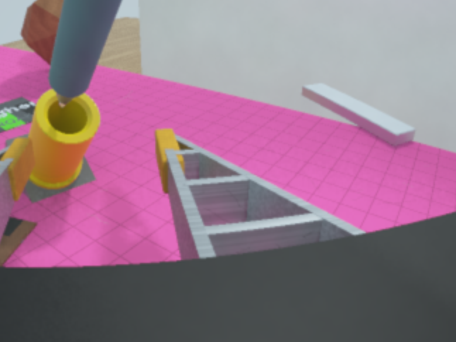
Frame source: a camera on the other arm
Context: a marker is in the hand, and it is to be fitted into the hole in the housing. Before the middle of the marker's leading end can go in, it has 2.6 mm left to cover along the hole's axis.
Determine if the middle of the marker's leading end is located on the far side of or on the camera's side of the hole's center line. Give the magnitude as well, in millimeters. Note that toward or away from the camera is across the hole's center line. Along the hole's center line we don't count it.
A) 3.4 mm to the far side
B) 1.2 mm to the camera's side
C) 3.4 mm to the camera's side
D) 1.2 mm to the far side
D
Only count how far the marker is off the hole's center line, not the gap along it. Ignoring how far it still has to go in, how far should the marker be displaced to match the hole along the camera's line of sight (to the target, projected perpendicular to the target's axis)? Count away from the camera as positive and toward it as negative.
-1.2 mm
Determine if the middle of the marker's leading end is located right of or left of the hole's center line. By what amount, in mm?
3.5 mm left
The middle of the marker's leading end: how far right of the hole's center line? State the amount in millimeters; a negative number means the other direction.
-3.5
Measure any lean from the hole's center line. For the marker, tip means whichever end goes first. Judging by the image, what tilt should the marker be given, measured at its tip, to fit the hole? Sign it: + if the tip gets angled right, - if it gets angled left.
-2°
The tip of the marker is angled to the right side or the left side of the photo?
It is angled to the right side.
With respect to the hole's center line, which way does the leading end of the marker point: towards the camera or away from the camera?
away
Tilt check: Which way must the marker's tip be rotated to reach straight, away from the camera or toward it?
The tip must be rotated 7° toward the camera.
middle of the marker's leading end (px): [62, 105]
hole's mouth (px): [68, 114]
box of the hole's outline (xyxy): [47, 96, 88, 132]
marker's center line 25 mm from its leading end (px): [71, 72]
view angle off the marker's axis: 28 degrees
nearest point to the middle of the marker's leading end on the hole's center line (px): [69, 110]
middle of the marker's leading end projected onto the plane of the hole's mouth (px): [60, 108]
